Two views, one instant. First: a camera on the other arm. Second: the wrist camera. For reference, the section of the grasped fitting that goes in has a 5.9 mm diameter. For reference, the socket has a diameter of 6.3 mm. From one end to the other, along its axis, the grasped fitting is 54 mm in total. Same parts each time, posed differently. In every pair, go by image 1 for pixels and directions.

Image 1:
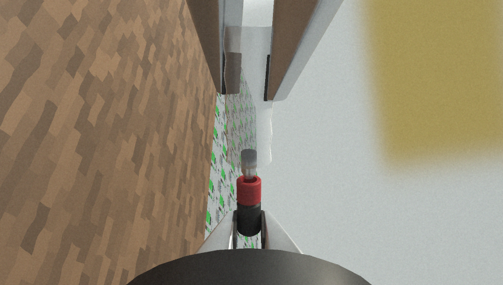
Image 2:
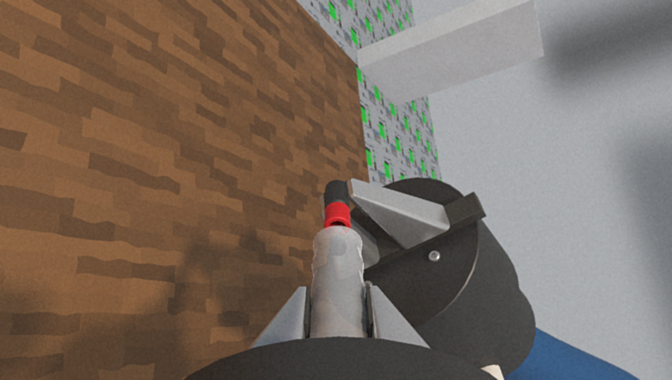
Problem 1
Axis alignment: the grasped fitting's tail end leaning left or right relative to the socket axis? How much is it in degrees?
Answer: 0 degrees
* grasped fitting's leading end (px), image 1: [248, 177]

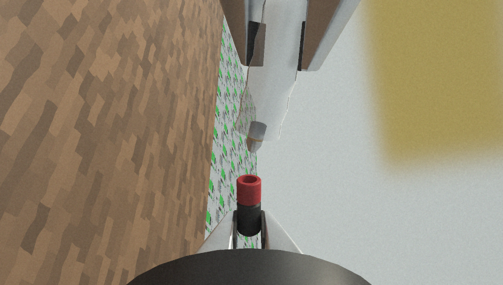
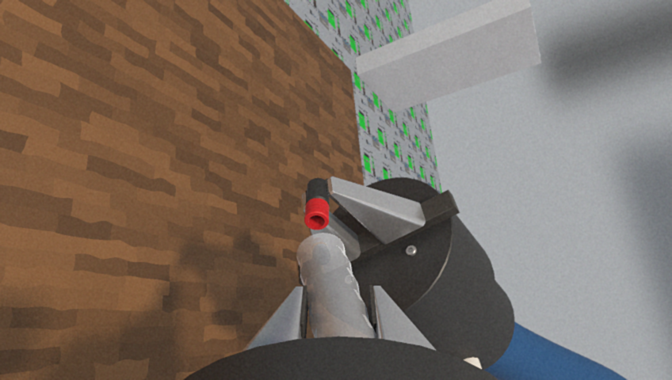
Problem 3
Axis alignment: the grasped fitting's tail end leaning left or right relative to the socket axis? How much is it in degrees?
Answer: 14 degrees right
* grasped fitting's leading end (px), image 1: [251, 150]
